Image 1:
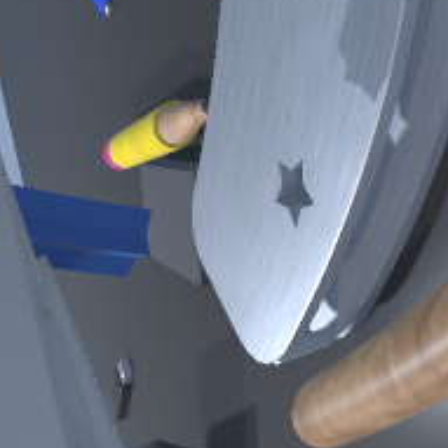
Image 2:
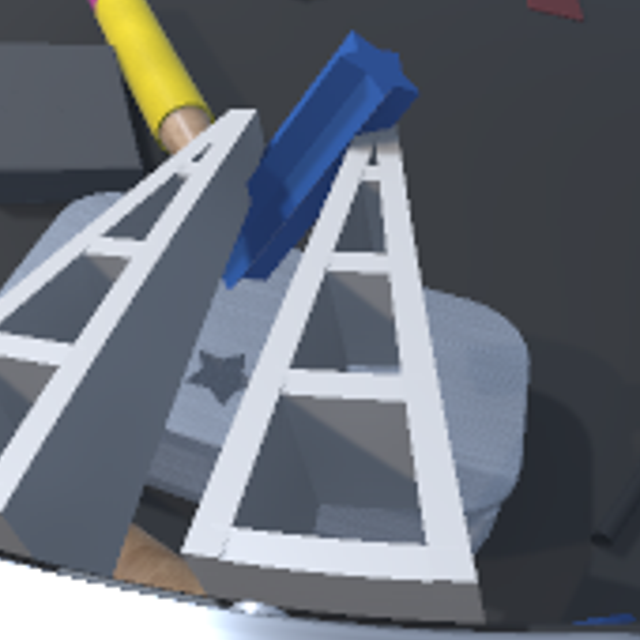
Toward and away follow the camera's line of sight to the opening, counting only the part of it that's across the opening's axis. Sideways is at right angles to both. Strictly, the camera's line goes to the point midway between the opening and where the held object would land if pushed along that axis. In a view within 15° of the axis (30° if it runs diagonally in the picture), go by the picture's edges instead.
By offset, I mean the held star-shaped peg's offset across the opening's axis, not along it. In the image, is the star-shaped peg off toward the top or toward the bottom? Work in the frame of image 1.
Bottom
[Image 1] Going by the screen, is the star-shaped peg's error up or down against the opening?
The error is down on the screen.
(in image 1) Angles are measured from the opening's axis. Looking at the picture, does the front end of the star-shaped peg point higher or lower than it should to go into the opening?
lower
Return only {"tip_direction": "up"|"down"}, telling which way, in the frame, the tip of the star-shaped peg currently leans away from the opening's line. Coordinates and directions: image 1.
{"tip_direction": "down"}
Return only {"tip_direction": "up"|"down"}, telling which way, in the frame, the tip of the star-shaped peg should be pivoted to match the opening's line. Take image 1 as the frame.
{"tip_direction": "up"}
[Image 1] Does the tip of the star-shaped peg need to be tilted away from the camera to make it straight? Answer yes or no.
no
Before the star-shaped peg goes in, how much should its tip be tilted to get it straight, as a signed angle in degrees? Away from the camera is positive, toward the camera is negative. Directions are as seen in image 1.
-14.4°
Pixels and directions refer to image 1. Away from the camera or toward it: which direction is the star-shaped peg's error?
Toward the camera.
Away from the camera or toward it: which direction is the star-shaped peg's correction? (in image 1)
Away from the camera.
